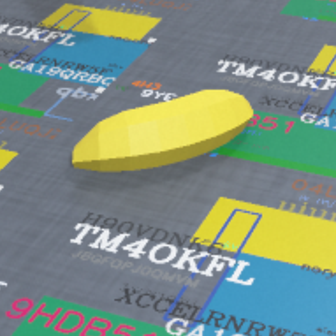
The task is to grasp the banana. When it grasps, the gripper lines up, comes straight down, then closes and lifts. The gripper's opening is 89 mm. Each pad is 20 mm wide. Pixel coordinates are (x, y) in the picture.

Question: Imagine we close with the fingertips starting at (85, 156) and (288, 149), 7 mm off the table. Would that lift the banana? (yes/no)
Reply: no
